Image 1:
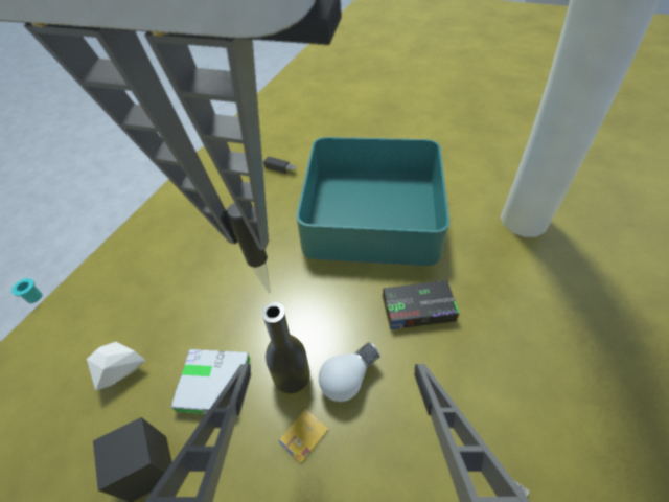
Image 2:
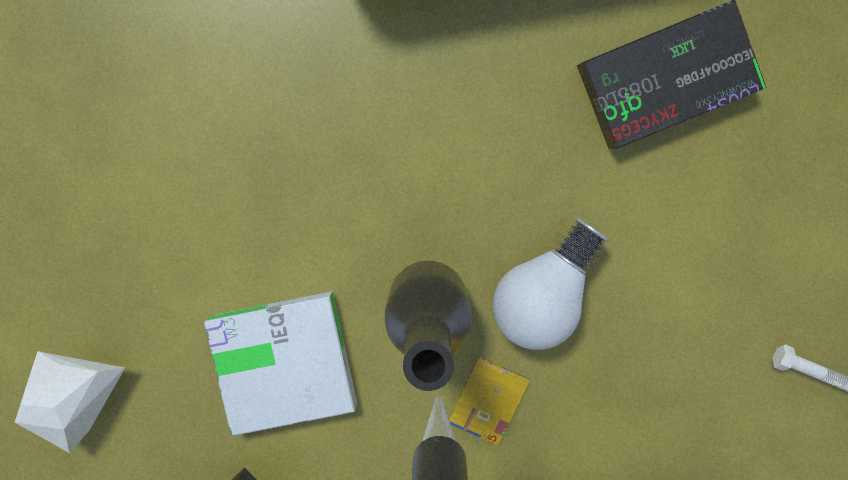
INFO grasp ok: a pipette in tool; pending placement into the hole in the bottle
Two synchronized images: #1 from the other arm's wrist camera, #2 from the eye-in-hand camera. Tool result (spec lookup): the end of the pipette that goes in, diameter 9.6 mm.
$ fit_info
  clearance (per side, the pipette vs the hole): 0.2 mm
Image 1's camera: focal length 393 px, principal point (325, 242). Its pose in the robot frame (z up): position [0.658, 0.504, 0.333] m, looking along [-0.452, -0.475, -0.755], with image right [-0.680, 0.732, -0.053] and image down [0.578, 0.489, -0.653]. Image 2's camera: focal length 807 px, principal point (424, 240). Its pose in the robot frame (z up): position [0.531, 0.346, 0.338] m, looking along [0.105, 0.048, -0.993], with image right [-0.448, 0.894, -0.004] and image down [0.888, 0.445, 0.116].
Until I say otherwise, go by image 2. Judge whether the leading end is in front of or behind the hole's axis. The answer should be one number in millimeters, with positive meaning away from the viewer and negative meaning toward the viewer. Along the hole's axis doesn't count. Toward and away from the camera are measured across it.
2

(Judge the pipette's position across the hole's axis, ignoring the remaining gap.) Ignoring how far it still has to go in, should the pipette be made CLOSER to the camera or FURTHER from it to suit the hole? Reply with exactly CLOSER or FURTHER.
CLOSER

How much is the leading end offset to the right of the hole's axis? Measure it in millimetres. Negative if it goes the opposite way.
3

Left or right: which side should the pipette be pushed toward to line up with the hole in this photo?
left

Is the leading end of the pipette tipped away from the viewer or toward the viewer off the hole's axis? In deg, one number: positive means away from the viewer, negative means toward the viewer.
-3.5

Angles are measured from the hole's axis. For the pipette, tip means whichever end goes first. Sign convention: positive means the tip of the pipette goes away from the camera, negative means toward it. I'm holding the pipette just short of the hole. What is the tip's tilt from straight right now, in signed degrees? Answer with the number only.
-3.5
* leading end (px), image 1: (269, 292)
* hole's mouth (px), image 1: (273, 312)
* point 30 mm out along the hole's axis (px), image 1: (265, 286)
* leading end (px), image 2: (438, 400)
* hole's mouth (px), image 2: (428, 366)
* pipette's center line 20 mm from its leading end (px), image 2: (439, 431)
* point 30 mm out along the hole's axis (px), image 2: (428, 397)
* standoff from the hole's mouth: 27 mm
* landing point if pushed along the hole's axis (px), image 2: (437, 371)
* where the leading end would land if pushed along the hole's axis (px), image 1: (275, 314)
